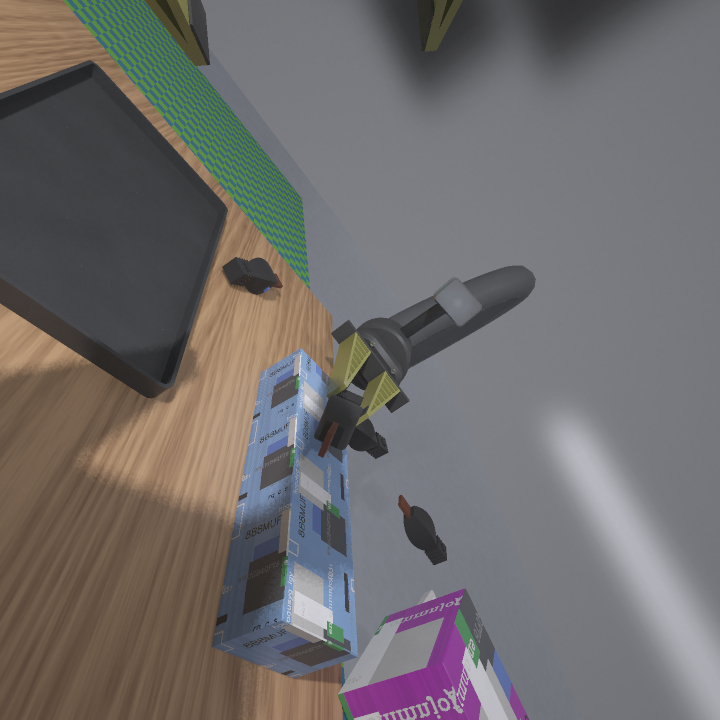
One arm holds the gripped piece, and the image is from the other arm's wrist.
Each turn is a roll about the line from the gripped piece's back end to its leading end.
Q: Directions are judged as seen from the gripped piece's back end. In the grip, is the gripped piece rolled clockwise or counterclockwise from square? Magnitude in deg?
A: 30° clockwise
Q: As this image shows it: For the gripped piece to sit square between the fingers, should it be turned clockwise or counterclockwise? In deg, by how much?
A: 30° clockwise
